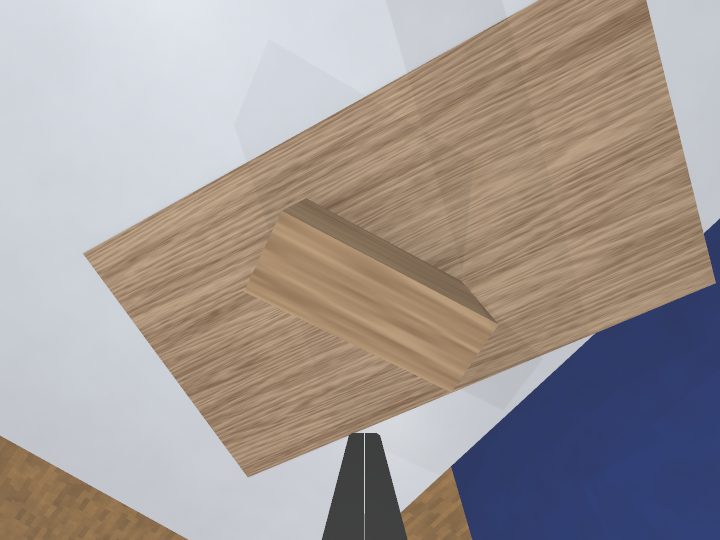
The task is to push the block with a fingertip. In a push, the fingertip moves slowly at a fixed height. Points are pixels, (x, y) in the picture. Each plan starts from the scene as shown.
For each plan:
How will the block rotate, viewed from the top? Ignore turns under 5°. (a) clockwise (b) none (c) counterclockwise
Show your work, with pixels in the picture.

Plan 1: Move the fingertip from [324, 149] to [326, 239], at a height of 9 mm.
Center of mass: [371, 285]
Looking along the push, its line passes 31 mm right of the center of mass.
Pushing on the right turns it counterclockwise.
Answer: c

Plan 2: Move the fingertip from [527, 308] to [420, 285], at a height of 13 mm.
Center of mass: [371, 285]
Looking along the push, its line passes 1 mm left of the center of mass.
That leaves almost no lever to turn it.
Answer: b

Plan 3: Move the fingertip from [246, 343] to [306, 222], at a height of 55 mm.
Center of mass: [371, 285]
Looking along the push, its line passes 52 mm left of the center of mass.
Pushing on the left turns it clockwise.
Answer: a

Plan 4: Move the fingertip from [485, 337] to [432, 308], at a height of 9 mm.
Center of mass: [371, 285]
Looking along the push, its line passes 1 mm left of the center of mass.
That leaves almost no lever to turn it.
Answer: b
